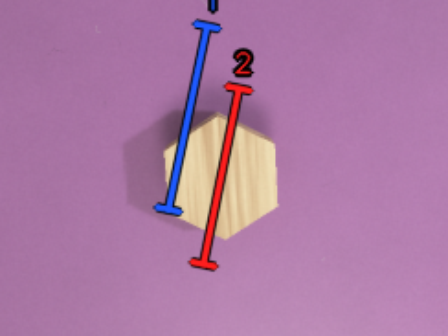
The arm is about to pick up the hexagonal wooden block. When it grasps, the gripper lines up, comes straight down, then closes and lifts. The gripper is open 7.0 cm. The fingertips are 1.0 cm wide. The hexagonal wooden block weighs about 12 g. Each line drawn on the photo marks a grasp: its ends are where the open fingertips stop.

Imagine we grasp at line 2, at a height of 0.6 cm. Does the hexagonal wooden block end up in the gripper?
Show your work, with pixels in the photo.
Open fingertips: (203, 264) and (238, 88)
Way in: clear.
The fingers overlap it by 0.7 cm from their tips.
Width at the pads: 4.4 cm
Once gripped, the pads press on it about 15° from head-on.
Weight: about 12 g
Center of mass: (221, 175), 0.0 cm horizontally from the middle of where it's gripped
The pads can hold that.
Answer: Yes
